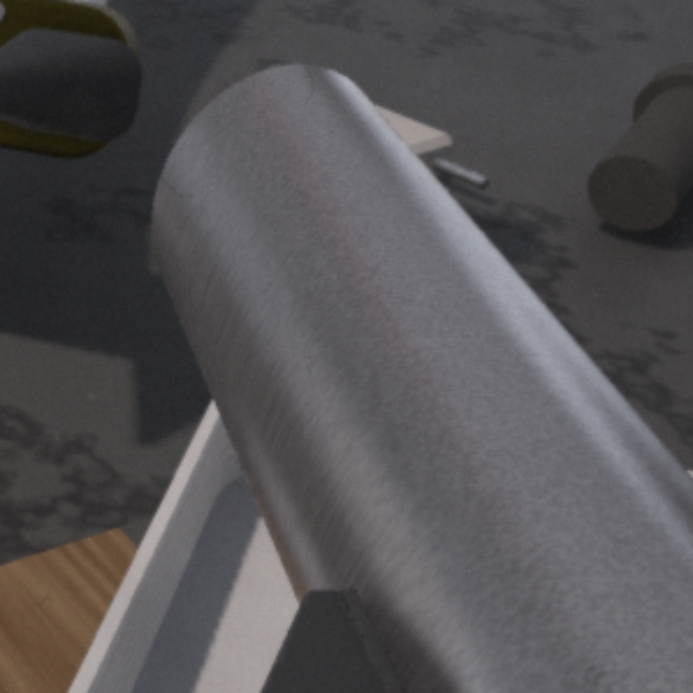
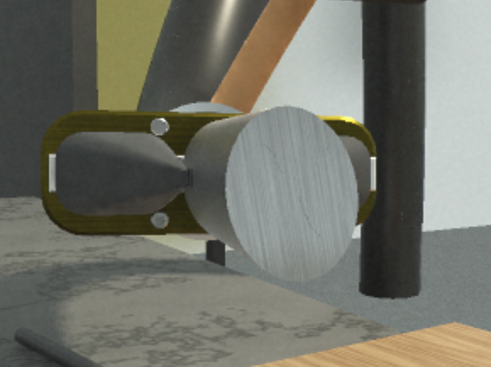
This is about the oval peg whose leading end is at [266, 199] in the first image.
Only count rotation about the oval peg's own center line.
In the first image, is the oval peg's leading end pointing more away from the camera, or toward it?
Away
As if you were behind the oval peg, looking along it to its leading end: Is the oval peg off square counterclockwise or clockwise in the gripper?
Clockwise
